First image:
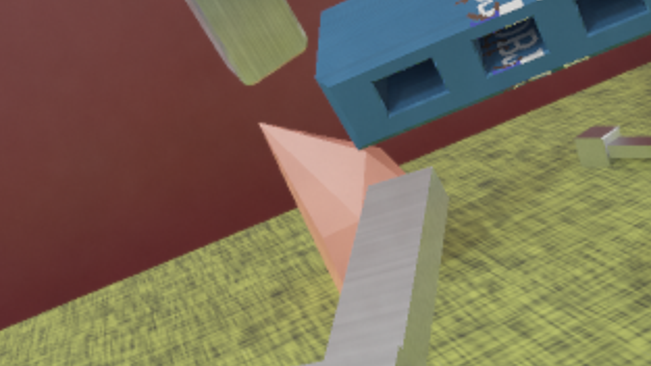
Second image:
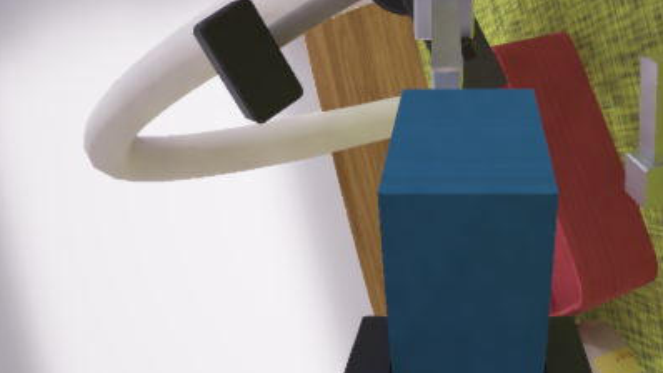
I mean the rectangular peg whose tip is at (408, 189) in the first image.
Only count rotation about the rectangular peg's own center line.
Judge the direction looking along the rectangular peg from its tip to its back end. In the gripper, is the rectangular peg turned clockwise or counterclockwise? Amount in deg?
27 deg clockwise
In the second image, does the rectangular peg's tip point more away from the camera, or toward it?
Toward
